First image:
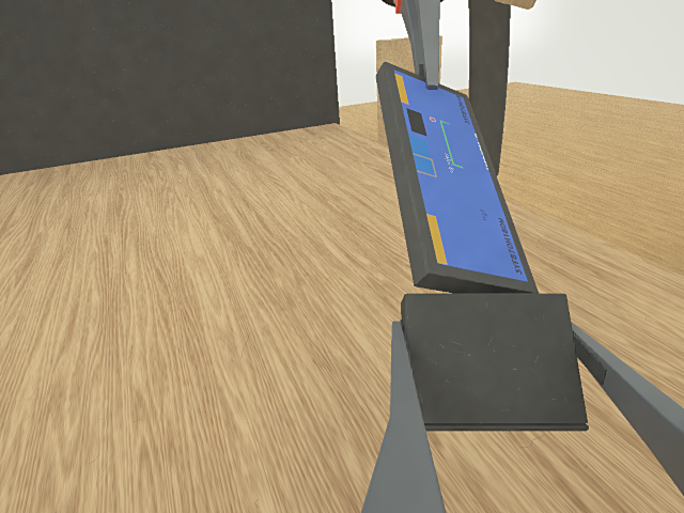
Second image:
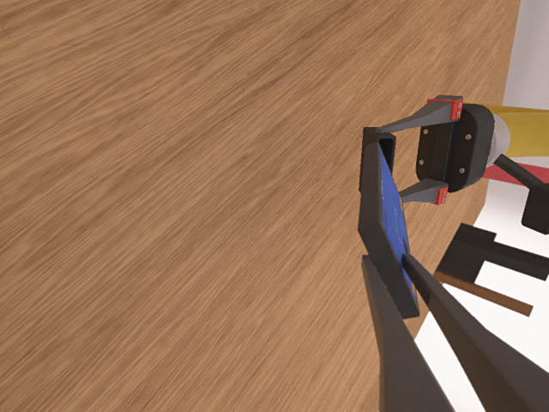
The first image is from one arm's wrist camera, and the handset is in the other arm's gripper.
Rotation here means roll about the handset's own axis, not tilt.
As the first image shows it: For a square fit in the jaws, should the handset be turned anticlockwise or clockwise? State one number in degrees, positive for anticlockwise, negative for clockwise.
+26.9
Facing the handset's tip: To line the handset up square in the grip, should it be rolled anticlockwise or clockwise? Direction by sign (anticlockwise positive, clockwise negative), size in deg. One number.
+26.9
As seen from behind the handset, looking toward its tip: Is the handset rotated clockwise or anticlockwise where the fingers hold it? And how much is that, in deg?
26.9° anticlockwise
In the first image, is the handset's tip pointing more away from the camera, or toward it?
Toward
